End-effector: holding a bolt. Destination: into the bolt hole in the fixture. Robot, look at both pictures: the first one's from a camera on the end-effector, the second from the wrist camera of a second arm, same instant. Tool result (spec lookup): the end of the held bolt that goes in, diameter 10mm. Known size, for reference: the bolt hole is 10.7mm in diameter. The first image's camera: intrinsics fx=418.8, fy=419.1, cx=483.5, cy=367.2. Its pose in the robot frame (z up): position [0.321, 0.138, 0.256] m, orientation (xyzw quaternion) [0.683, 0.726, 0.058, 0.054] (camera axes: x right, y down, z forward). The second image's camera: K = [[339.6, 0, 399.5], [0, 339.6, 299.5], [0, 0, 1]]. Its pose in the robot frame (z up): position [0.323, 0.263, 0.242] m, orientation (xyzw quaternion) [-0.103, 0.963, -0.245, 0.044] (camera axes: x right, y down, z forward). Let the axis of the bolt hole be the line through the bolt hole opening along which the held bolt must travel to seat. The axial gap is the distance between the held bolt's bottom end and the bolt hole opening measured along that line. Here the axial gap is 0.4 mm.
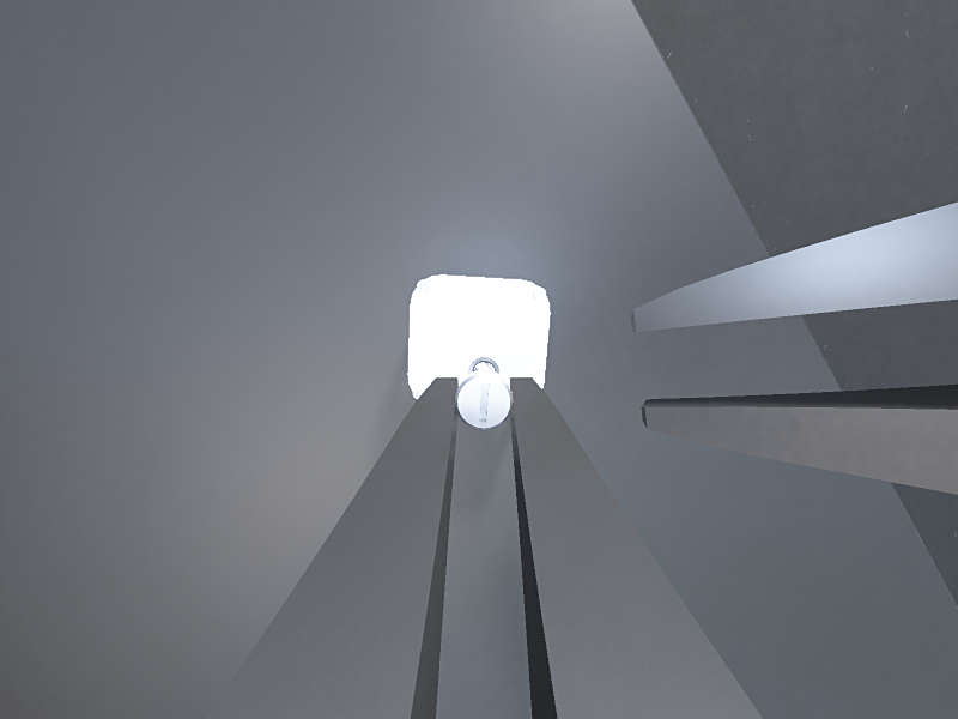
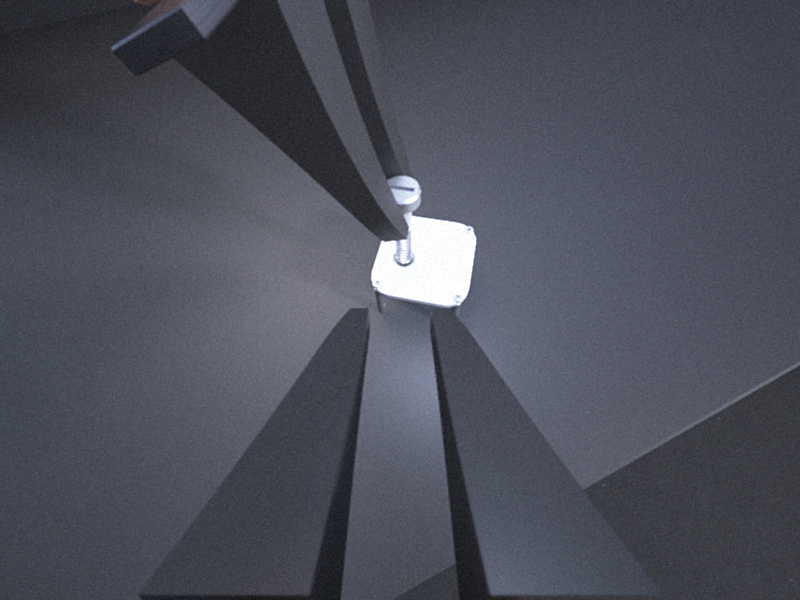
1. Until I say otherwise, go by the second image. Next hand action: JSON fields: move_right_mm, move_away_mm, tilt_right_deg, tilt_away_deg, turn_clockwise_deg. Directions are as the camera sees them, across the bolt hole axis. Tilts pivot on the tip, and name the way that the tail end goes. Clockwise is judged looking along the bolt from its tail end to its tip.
{"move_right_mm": 0.0, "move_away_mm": 0.0, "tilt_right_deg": 0, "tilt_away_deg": 0, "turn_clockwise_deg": 0}
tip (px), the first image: (483,372)
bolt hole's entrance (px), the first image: (483,372)
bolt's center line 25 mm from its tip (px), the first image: (483,383)
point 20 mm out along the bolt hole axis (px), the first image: (483,381)
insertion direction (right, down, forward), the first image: [0.00, -0.16, 0.99]
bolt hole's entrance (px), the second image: (403,257)
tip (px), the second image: (403,257)
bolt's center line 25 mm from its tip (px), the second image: (402,231)
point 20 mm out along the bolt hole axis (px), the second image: (403,237)
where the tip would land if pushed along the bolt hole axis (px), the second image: (403,257)
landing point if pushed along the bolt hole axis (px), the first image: (483,372)
